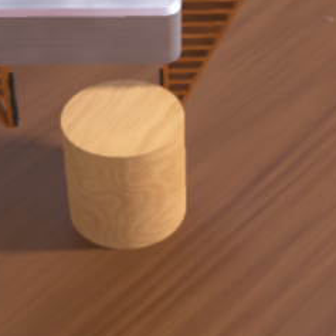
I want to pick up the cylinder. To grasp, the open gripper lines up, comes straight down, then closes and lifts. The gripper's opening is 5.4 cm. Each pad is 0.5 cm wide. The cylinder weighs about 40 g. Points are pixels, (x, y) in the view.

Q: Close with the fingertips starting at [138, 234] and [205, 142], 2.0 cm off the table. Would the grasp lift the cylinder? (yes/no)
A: no
